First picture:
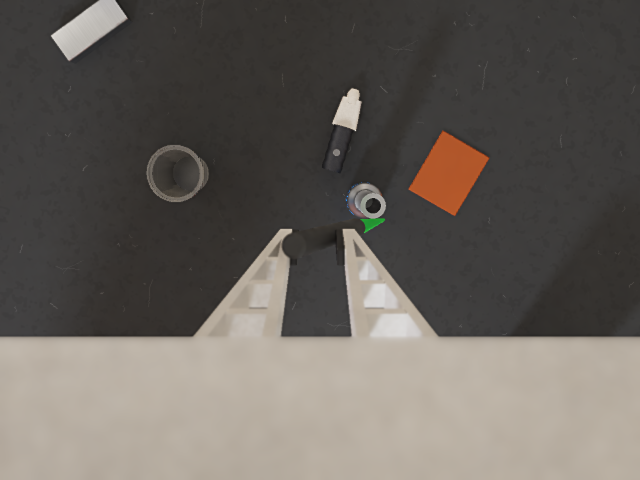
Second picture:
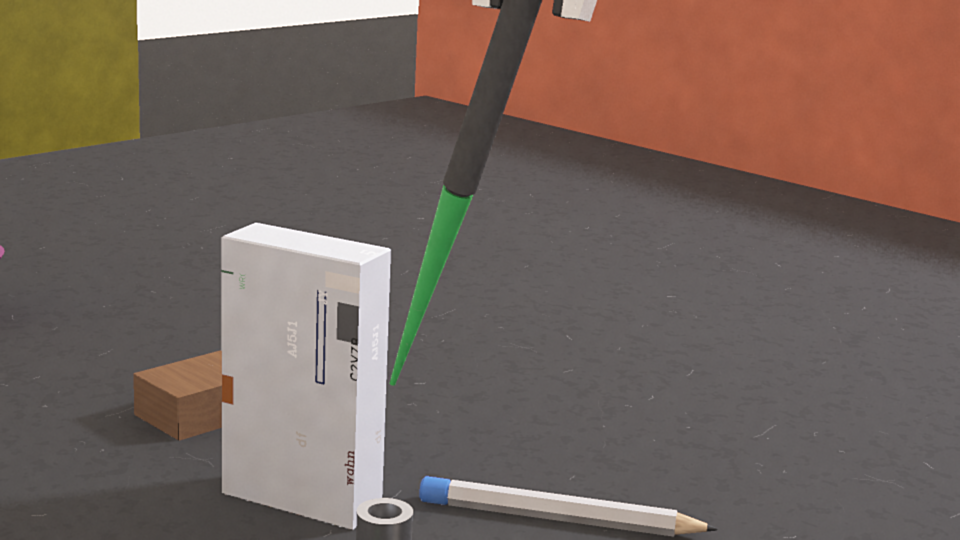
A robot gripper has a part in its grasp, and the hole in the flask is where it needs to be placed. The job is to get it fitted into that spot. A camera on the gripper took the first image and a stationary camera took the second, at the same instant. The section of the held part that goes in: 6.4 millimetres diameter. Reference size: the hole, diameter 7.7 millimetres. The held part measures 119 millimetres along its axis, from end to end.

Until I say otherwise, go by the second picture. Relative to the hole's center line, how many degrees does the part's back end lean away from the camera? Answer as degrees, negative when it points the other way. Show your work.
If it were straight, the part would be seen about 68° from end-on
It's seen about 58° from end-on
Its back end leans 68 - 58 = 10° towards the camera, so its tip points away from the camera
Answer: -10

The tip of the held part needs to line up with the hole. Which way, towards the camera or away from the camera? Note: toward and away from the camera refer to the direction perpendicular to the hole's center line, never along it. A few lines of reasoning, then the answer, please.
Tip at (392, 383), hole at (384, 510)
Gap along the axis ≈ 28.2 mm
Pushed straight in, it lands at (388, 500)
Its miss has a component of 10.8 px away from the camera
Scale that way ≈ 2.06 px/mm
Offset = 10.8 / 2.06 = 5.2 mm
Answer: towards

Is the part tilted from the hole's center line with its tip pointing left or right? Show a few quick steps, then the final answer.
Tip at (392, 383)
50 mm back along its center line: (459, 186)
If it were straight, that would be at (400, 162)
The difference has a component of 59.4 px right
At about 4.84 px/mm, that's 59.4 / 4.84 = 12.3 mm
Its back end leans asin(12.3 / 50) = 14° that way, so its tip points left
Answer: left

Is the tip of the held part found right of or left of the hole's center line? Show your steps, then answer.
Tip at (392, 383), hole at (384, 510)
Gap along the axis ≈ 28.2 mm
Pushed straight in, it lands at (388, 500)
Its miss has a component of 2.9 px right
Scale that way ≈ 4.48 px/mm
Offset = 2.9 / 4.48 = 0.6 mm
Answer: right
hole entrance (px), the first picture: (373, 205)
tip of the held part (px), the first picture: (383, 219)
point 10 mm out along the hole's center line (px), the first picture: (374, 207)
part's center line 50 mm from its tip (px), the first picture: (355, 227)
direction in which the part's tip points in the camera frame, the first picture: [0.30, -0.09, 0.95]
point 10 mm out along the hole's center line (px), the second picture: (386, 469)
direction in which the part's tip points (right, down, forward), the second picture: [-0.30, 0.85, 0.44]
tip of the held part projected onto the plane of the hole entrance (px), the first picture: (377, 215)

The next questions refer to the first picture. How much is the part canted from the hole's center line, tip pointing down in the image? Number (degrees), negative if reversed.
1

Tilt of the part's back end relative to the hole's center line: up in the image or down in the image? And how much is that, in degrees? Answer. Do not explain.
up, 1°
